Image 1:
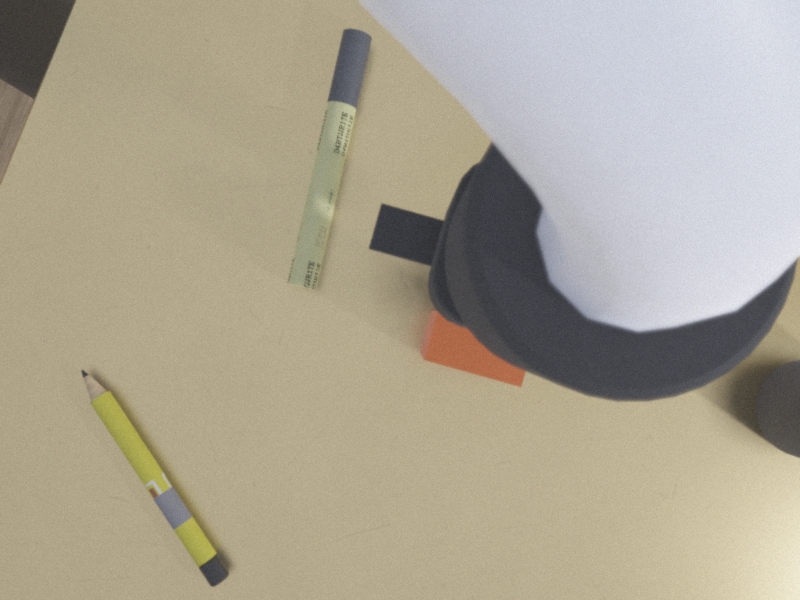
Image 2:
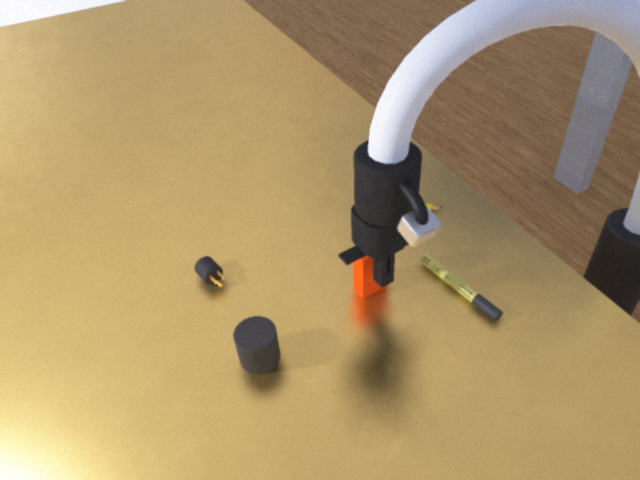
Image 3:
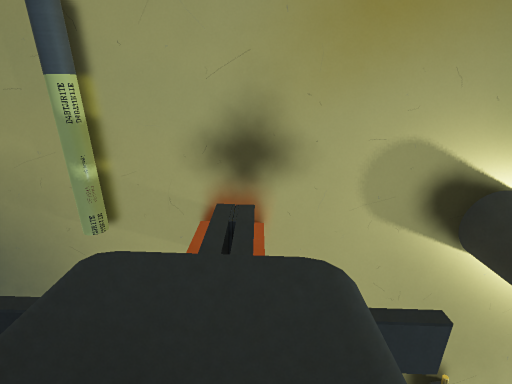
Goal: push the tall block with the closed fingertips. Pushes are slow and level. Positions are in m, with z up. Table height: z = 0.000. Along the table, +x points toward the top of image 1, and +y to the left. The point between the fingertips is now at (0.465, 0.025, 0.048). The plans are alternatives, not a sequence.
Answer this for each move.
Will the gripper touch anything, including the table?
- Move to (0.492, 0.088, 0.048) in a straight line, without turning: No.
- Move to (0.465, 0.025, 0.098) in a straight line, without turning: No.
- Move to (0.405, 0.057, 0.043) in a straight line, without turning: Yes.
